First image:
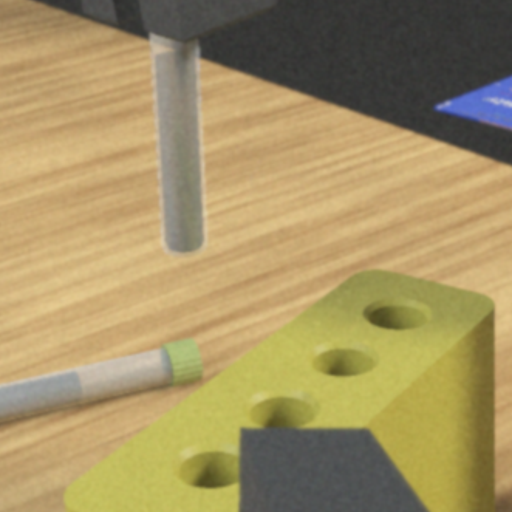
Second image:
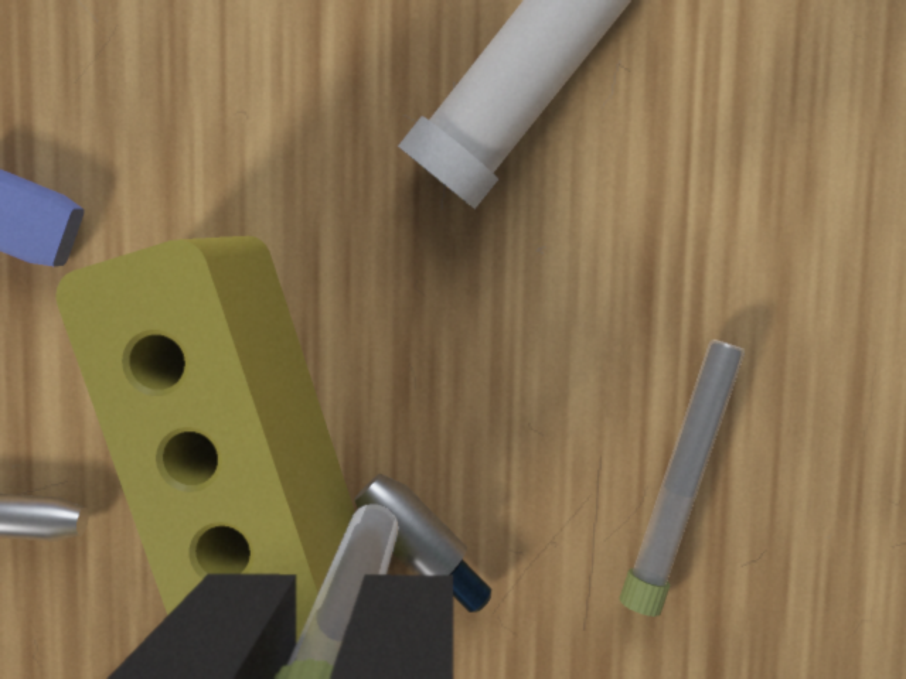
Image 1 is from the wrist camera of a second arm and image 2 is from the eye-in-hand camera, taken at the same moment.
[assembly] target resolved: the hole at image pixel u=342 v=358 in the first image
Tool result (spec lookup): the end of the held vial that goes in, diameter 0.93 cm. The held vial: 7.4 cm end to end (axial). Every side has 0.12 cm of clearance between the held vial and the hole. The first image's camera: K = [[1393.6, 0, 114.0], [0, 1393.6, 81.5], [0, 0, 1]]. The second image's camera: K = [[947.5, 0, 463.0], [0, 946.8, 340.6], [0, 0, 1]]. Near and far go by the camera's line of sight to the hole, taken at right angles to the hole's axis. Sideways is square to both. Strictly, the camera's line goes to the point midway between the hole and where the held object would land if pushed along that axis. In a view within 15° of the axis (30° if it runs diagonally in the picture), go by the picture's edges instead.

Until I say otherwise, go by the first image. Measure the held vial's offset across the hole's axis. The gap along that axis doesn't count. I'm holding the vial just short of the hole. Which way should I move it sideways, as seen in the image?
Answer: Right.
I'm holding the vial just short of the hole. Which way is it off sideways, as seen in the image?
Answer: Left.
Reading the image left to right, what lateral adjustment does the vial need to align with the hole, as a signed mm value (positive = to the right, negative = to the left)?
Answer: +29.7 mm
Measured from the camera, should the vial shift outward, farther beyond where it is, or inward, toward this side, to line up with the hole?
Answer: Inward
